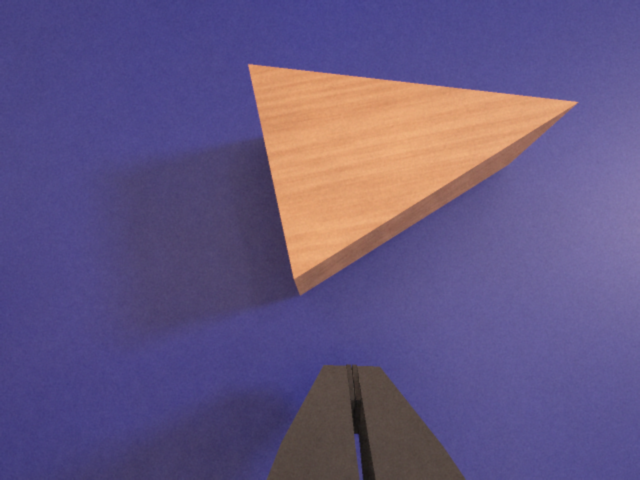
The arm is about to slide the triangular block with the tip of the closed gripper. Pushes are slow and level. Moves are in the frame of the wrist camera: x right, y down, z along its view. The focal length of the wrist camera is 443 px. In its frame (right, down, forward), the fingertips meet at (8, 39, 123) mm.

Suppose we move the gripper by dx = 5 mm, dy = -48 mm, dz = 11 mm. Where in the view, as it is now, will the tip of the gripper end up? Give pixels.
(364, 208)

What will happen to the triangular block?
It slides, and turns clockwise by about 20° (seen from above).
